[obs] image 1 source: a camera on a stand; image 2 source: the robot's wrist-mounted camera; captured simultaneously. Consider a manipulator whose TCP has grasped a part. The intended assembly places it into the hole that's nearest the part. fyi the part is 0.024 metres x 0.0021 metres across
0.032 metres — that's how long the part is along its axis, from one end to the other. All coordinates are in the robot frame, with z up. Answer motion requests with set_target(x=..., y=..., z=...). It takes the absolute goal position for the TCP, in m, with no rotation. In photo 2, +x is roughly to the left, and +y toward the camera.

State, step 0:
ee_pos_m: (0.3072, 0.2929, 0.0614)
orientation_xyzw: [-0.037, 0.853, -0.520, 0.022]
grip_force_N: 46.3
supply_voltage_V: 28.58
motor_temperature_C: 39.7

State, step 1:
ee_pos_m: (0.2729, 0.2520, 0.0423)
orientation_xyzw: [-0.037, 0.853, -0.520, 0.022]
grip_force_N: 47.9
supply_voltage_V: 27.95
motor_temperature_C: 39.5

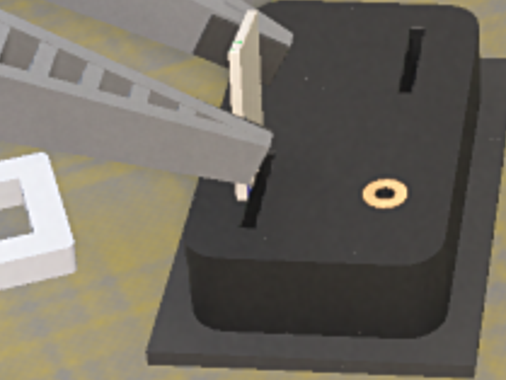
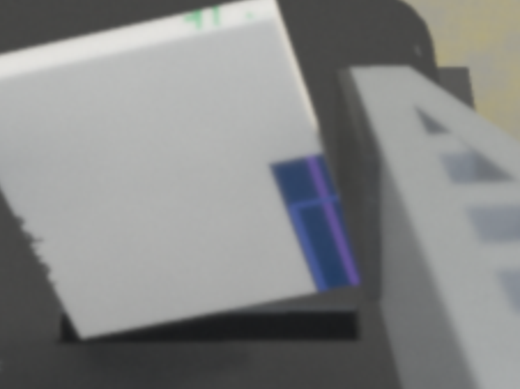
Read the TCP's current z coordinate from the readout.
0.0423

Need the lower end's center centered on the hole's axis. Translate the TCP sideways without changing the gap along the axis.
set_target(x=0.2742, y=0.2512, z=0.0423)

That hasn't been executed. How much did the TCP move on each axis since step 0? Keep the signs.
(-0.0343, -0.0409, -0.0191)
